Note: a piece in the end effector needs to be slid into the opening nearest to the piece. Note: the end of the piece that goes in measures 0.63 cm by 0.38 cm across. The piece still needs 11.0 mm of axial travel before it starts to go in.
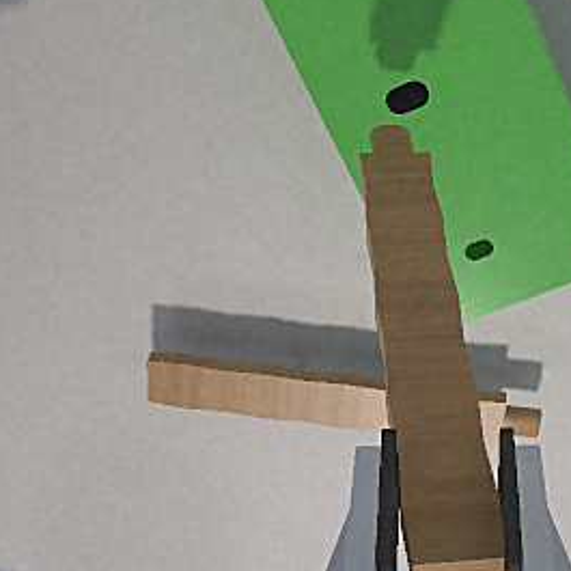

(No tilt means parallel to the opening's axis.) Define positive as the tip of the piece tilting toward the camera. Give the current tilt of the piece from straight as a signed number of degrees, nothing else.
13.1

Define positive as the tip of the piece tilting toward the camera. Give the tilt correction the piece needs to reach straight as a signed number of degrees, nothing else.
-13.1

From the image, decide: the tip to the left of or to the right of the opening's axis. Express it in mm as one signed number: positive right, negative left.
-1.6

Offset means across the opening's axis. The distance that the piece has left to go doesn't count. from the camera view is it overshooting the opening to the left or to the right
to the left

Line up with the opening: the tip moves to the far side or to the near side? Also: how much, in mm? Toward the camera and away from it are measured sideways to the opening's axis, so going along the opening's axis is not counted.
near side, 2.8 mm

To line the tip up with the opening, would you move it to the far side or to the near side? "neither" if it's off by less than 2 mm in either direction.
near side

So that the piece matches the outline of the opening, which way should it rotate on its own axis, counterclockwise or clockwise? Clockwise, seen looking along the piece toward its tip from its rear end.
counterclockwise

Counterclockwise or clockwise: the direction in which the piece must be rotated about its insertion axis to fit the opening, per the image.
counterclockwise

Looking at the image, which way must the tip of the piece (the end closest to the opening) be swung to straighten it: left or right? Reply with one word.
right

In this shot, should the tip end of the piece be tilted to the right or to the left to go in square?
It should be tilted to the right.
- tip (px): (389, 135)
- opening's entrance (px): (407, 97)
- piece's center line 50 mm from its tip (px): (426, 371)
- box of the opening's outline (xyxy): [385, 80, 429, 114]
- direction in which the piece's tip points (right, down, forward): [-0.13, -0.67, 0.73]
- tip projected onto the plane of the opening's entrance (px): (394, 112)
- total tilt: 17.0°
